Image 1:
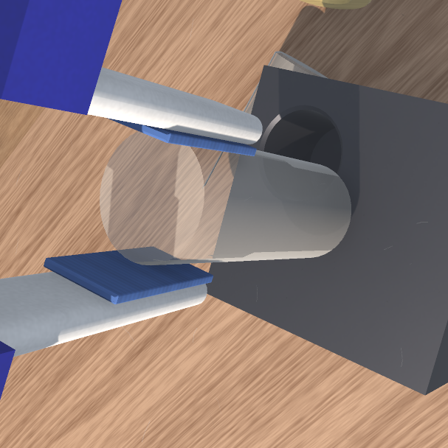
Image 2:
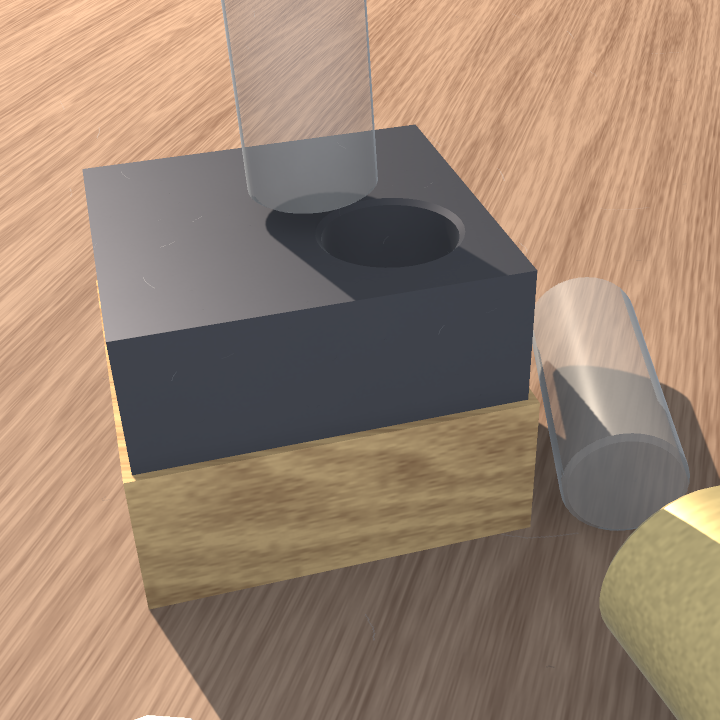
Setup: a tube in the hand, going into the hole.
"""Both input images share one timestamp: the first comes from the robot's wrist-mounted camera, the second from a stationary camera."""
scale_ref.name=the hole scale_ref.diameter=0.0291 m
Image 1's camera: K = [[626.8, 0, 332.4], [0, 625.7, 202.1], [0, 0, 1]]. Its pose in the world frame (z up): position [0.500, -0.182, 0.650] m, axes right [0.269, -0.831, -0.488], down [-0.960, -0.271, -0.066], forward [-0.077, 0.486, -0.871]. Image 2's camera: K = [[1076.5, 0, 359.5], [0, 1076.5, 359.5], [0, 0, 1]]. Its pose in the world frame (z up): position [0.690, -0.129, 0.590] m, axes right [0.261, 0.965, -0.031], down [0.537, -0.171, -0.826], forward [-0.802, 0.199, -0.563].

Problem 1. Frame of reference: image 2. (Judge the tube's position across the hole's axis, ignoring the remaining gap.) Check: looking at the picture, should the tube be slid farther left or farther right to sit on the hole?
Farther right
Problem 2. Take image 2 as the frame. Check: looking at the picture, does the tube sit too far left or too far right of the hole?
Too far left
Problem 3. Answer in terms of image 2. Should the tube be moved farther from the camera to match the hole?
No
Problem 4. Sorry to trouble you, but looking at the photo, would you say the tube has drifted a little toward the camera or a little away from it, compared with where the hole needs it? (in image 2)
away
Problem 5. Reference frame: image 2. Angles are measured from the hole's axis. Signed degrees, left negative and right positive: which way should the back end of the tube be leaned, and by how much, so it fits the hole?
+2°
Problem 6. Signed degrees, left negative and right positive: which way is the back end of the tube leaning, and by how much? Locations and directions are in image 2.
-2°
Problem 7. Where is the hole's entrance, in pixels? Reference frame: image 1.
(298, 154)
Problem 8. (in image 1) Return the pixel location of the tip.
(310, 210)
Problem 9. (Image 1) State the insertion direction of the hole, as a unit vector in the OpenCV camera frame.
[0.49, 0.07, 0.87]
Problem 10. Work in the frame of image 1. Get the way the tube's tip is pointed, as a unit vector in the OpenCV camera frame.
[0.46, 0.05, 0.89]
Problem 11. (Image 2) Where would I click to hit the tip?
(313, 186)
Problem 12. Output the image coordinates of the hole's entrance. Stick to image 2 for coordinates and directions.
(390, 230)
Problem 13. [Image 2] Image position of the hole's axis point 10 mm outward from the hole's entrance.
(389, 186)
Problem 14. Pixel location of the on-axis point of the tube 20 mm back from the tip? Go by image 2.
(304, 97)
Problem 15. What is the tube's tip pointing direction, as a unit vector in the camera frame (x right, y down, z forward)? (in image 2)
[0.07, 0.82, 0.57]
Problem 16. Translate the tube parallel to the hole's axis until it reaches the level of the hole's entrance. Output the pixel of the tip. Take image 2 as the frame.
(314, 209)
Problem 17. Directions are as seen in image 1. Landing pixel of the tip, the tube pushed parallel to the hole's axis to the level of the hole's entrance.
(319, 211)
